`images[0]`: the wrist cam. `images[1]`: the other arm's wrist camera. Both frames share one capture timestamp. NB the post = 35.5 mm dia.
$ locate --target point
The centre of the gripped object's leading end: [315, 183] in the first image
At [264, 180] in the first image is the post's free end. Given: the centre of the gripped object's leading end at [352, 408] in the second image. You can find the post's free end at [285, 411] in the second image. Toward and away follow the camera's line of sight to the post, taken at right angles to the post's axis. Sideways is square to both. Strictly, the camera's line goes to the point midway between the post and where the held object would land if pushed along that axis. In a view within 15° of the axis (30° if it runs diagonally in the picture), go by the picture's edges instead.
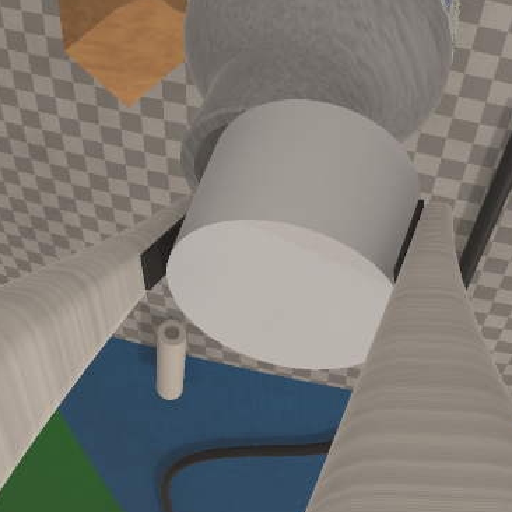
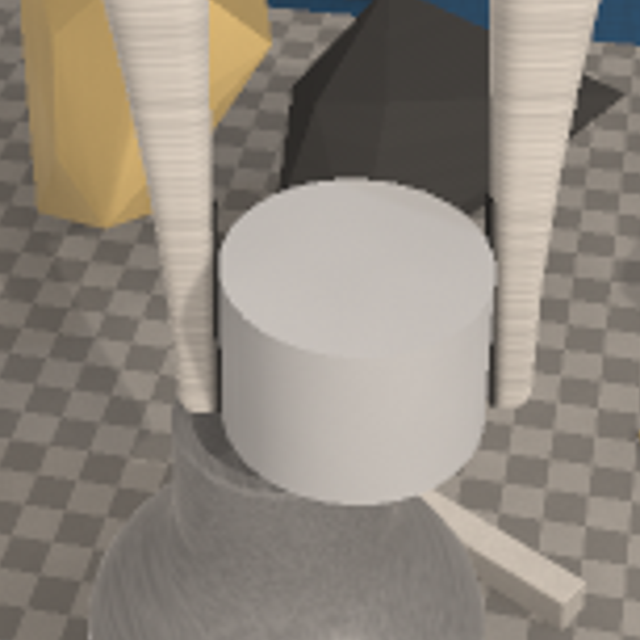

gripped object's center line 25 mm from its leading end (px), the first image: [287, 286]
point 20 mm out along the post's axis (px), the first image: [236, 258]
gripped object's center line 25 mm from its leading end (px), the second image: [356, 283]
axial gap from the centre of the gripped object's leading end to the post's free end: 0.3 mm
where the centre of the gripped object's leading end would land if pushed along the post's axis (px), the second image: [352, 410]
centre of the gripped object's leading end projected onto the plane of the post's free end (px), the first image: [315, 181]
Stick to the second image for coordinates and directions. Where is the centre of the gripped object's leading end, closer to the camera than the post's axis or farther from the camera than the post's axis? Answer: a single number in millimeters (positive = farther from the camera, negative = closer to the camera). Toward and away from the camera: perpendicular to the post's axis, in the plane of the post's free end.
0.5
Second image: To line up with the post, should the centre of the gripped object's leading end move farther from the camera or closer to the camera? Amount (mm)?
closer, 0.5 mm
